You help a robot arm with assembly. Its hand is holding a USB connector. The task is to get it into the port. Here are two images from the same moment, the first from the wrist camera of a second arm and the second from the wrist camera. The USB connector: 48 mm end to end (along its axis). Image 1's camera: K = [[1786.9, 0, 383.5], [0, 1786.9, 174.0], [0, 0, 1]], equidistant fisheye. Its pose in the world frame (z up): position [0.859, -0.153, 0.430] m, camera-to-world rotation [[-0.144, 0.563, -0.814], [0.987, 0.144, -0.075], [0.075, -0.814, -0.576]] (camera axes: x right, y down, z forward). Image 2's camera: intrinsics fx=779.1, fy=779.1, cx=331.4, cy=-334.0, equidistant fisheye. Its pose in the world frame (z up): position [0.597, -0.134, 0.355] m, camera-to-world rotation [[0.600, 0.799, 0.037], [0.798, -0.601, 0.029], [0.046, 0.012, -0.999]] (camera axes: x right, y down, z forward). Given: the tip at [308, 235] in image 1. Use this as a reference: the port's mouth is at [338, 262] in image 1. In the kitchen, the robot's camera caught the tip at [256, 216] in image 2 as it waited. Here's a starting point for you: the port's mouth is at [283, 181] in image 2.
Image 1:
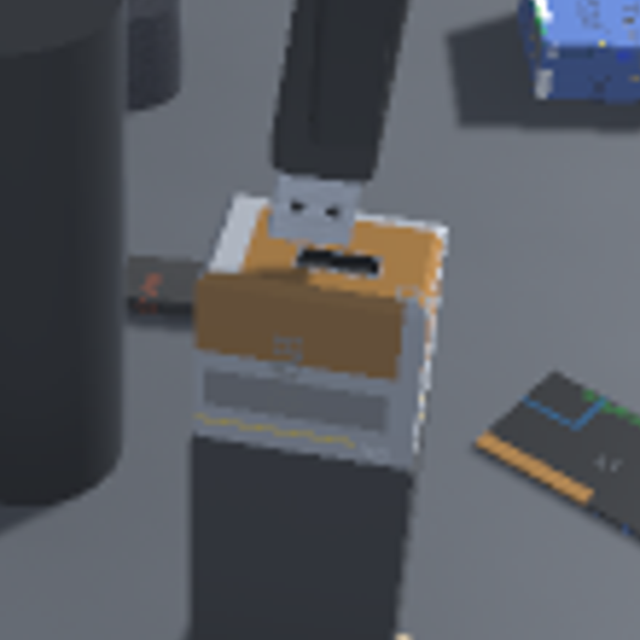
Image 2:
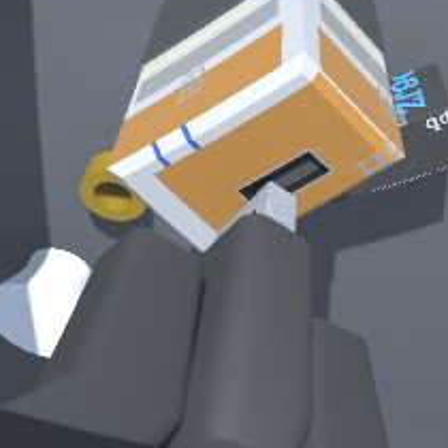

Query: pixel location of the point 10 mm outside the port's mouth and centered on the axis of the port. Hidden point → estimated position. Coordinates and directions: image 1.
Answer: [342, 208]

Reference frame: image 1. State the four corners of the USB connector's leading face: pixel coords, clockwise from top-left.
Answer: [267, 224], [346, 232], [349, 247], [268, 239]

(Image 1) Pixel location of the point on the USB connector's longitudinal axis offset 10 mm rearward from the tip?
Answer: [319, 176]

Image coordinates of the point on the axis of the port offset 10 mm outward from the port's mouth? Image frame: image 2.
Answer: [283, 227]

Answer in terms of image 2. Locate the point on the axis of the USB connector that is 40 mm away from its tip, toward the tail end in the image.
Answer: [224, 418]

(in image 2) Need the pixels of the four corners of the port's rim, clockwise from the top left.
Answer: [237, 190], [309, 150], [330, 171], [259, 210]

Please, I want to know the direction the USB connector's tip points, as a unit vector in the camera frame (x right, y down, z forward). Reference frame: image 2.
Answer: [-0.01, 0.17, 0.99]

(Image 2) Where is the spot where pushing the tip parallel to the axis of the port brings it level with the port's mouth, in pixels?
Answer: [257, 197]

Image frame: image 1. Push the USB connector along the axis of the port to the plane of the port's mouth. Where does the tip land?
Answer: [306, 258]

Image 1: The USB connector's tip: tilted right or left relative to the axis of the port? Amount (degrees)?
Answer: Left, 6°

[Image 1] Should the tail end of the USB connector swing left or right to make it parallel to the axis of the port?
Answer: Left

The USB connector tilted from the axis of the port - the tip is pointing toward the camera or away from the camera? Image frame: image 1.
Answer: Toward

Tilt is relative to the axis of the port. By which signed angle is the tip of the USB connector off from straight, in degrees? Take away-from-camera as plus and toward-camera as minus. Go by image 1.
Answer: -9°

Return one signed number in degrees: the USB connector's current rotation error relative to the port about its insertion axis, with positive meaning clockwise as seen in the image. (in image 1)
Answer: -14

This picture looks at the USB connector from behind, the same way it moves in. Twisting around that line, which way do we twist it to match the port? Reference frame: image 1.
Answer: Clockwise.

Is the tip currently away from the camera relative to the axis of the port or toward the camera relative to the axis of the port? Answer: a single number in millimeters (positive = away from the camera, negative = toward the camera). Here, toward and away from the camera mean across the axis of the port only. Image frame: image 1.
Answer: 0.4
